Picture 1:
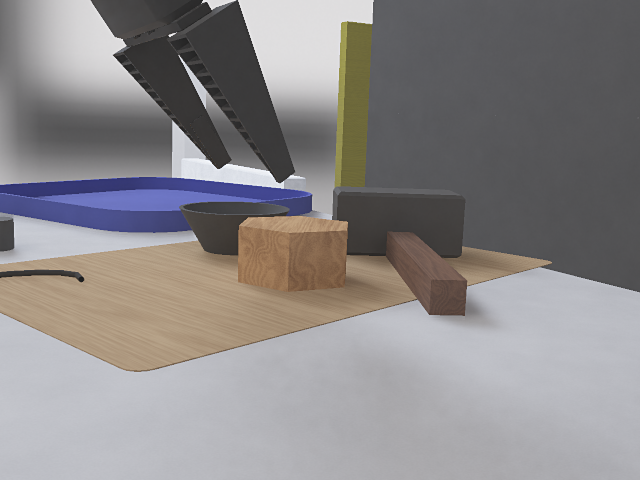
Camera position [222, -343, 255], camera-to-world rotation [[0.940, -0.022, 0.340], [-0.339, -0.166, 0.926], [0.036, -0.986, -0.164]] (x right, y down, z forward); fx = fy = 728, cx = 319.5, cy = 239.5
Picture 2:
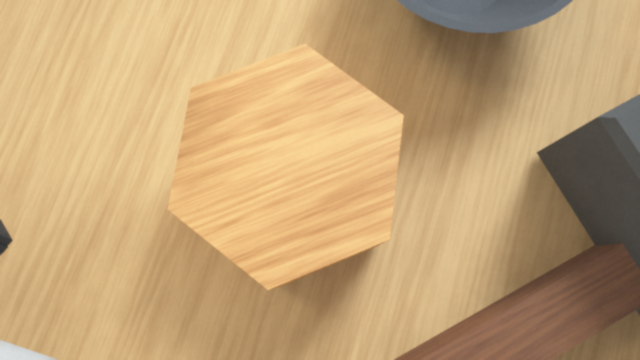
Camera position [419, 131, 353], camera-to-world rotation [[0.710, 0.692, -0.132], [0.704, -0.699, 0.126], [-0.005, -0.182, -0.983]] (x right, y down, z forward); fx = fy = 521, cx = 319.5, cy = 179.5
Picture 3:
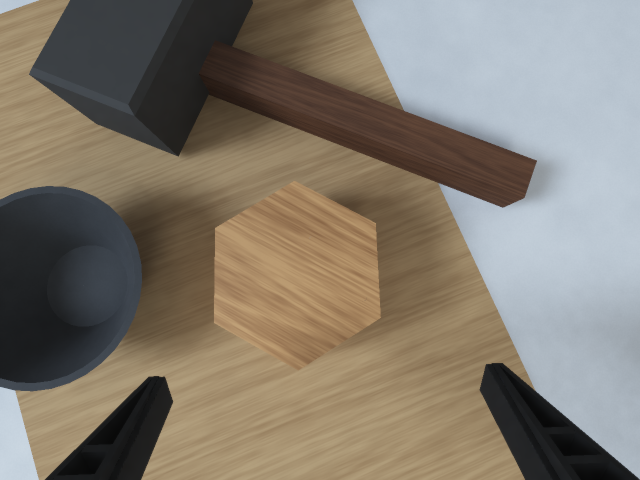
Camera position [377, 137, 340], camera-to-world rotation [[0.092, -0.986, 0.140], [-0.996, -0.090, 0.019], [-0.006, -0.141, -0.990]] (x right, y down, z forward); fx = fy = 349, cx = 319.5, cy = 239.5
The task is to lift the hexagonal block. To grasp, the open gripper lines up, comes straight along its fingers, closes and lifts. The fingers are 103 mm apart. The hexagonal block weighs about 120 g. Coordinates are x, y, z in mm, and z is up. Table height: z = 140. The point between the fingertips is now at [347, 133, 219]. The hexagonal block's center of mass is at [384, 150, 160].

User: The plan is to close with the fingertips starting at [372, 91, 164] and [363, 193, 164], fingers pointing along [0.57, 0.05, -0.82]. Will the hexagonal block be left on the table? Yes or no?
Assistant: No
